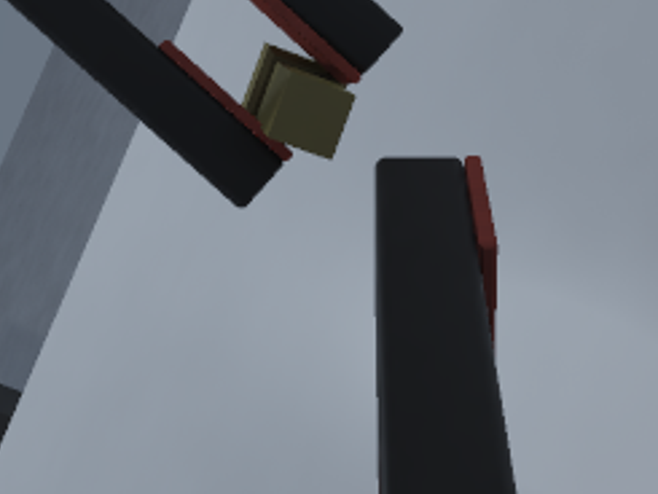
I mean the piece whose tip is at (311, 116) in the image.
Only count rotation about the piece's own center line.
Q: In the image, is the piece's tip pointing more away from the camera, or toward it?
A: Toward
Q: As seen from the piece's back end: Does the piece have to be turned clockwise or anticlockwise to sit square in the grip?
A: Anticlockwise
